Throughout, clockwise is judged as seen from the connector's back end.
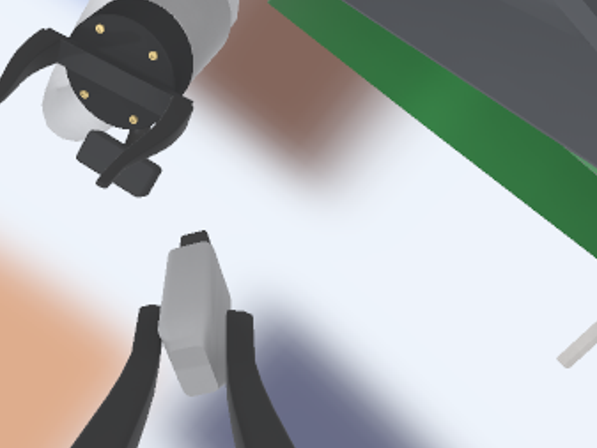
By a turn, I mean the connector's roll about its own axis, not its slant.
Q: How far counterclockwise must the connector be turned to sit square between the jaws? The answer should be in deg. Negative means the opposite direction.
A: -20.3
